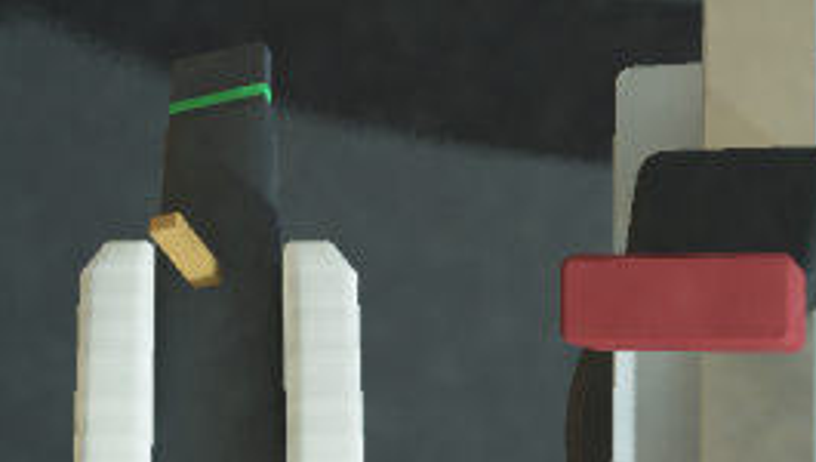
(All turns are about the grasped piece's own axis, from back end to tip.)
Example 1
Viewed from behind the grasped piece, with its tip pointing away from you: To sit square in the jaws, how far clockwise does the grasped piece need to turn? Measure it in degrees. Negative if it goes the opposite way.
+22
